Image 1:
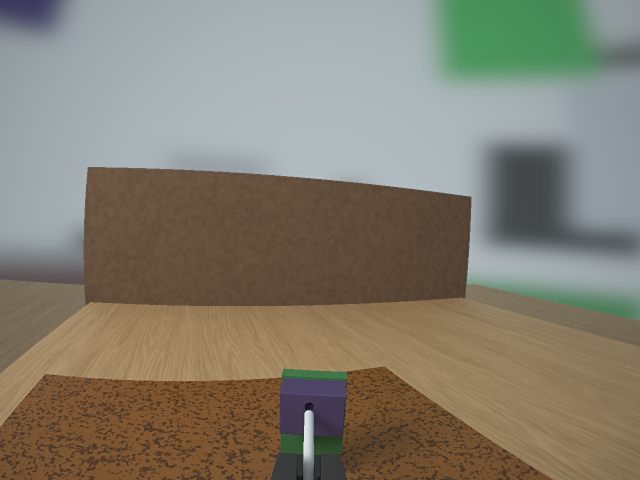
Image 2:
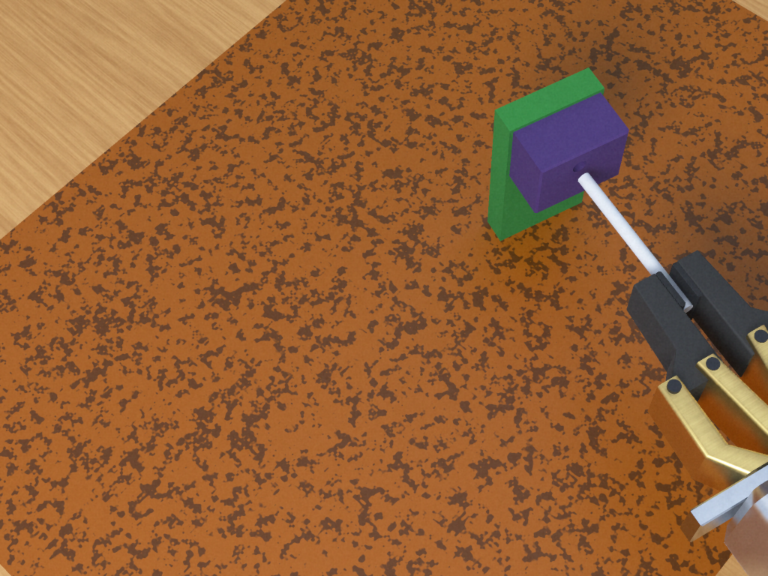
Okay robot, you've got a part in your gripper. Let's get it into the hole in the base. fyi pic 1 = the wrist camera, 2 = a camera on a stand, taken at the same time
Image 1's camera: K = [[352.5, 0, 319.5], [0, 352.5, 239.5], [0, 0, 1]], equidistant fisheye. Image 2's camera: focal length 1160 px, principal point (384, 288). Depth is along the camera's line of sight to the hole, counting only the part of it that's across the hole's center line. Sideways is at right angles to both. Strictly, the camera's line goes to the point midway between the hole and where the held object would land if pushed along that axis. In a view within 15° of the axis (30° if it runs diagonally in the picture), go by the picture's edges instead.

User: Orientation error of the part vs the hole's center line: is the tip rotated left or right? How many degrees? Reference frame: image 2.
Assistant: left, 2°
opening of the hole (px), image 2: (579, 166)
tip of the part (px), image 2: (583, 177)
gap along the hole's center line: 3.3 mm
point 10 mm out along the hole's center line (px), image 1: (308, 415)
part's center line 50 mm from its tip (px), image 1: (308, 470)
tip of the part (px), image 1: (308, 413)
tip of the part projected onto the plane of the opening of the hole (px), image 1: (309, 411)
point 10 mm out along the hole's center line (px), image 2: (594, 187)
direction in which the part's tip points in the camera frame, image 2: [-0.49, -0.76, 0.43]
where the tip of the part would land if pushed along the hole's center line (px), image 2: (578, 170)
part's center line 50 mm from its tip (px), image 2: (665, 282)
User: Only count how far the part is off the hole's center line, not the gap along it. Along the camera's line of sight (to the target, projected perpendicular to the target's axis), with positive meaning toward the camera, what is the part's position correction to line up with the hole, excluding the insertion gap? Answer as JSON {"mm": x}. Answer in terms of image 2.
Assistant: {"mm": 2.5}
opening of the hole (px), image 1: (309, 406)
